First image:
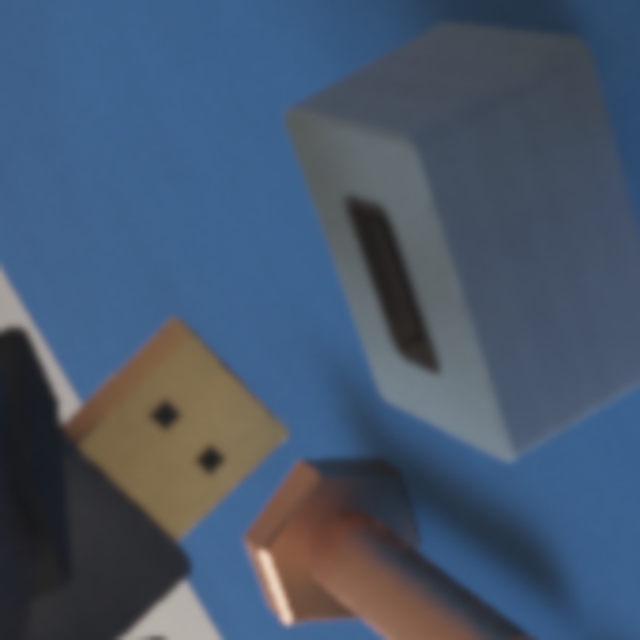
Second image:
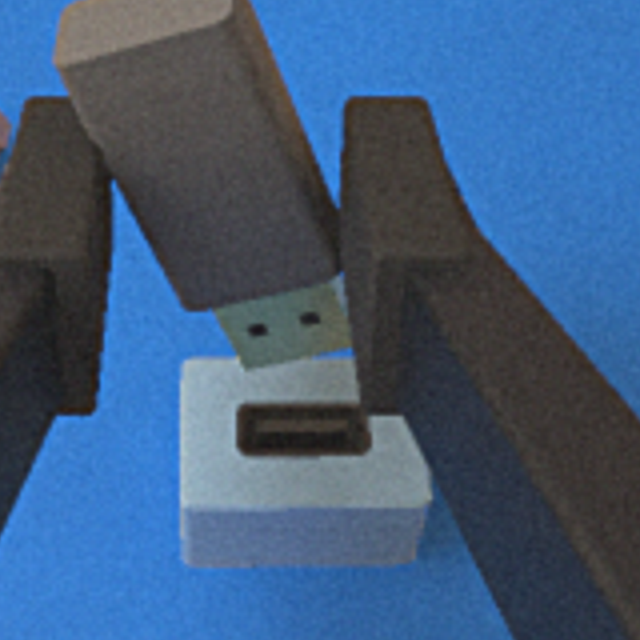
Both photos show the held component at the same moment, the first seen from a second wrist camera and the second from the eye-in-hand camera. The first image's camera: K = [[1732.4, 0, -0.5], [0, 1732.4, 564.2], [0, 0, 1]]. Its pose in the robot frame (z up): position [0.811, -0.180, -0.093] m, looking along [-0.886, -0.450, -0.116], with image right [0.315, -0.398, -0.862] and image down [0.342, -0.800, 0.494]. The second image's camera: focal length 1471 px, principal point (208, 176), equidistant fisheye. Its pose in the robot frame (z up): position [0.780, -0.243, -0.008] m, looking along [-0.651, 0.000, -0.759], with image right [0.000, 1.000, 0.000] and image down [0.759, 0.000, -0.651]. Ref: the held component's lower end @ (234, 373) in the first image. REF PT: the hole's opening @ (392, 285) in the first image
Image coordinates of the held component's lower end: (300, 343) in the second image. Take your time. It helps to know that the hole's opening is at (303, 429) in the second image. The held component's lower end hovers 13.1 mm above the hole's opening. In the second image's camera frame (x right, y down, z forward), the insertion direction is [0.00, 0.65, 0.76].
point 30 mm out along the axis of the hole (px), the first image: (45, 482)
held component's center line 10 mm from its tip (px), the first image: (137, 466)
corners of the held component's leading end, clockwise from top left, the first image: (174, 311), (193, 330), (293, 434), (272, 413)
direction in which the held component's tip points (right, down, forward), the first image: [0.71, -0.69, -0.16]
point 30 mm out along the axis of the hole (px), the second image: (321, 259)
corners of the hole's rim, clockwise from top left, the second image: (243, 408), (361, 407), (364, 450), (244, 450)
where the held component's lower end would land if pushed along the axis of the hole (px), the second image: (294, 412)
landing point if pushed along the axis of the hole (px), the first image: (381, 289)

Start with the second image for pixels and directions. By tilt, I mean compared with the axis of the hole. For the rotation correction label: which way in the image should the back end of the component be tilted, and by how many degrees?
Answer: Right, 21°

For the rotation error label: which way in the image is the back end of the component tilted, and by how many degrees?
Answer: Left, 21°

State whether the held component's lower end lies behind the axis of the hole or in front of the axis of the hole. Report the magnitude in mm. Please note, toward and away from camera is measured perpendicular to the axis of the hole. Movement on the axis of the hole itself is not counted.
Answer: 2 mm behind

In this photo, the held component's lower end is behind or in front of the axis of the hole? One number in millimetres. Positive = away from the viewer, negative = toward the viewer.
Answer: +2

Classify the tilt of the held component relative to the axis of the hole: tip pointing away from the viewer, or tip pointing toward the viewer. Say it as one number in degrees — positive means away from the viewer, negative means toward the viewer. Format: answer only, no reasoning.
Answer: -5

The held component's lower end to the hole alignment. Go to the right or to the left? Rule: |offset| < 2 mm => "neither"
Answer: neither

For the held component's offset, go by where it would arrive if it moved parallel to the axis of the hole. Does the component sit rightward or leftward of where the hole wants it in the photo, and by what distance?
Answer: Leftward, 1 mm
